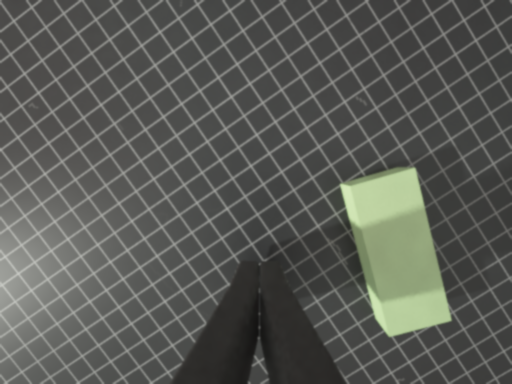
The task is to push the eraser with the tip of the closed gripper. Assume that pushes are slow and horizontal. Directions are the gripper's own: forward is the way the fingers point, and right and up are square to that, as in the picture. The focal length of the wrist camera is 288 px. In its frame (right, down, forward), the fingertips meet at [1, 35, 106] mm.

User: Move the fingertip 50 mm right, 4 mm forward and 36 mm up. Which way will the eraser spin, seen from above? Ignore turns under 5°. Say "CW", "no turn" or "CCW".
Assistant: CW
